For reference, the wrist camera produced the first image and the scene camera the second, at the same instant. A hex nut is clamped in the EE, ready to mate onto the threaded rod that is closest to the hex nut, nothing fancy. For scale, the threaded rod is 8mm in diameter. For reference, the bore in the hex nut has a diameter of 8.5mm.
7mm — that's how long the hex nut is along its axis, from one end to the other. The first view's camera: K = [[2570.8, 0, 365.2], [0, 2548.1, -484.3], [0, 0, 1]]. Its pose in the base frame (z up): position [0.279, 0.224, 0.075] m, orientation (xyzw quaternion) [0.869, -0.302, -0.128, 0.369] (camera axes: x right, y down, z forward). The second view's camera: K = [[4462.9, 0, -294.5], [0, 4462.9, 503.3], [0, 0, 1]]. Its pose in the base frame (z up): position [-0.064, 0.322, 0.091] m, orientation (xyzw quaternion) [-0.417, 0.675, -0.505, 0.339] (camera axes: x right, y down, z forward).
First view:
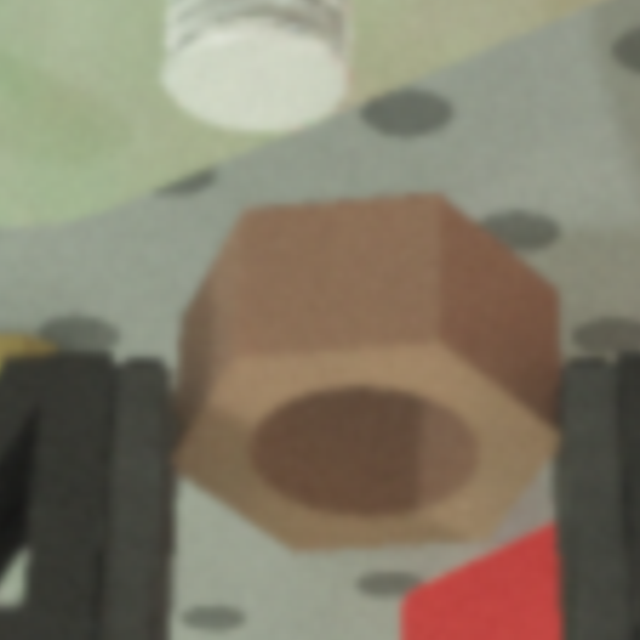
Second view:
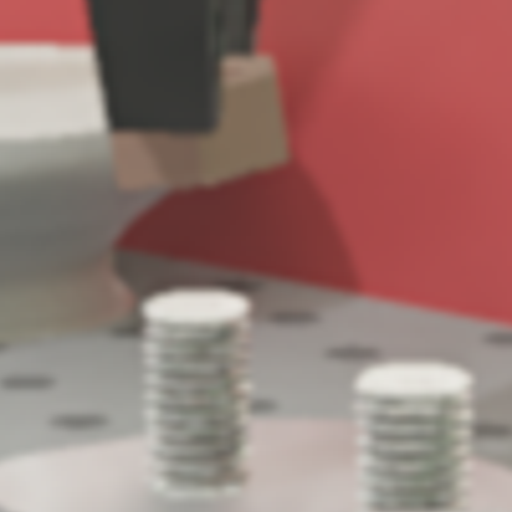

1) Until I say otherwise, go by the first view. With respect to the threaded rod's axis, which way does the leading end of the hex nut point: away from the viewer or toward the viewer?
away
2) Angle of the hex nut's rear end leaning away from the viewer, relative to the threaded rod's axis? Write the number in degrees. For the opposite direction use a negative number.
-8.5
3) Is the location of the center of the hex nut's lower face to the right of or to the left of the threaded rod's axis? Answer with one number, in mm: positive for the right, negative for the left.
4.5
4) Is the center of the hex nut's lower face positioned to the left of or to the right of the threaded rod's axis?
right
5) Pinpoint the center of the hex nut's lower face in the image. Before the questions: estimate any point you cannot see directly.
(367, 296)
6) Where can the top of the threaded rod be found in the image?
(257, 85)
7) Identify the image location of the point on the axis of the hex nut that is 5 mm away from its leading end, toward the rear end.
(365, 410)
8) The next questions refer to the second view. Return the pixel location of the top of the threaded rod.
(197, 304)
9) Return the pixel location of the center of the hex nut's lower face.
(202, 167)
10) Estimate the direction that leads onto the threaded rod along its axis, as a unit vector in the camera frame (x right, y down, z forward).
[0.04, 0.97, 0.26]
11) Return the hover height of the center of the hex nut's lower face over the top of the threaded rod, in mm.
9.5 mm
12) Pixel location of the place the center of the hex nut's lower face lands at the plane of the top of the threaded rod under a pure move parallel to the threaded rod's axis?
(203, 290)
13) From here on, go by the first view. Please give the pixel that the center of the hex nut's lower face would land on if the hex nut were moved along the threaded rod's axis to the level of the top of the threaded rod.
(367, 83)
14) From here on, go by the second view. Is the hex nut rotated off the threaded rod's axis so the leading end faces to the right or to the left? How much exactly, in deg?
right, 8.6°
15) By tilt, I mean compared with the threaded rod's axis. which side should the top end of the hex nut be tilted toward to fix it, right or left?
right
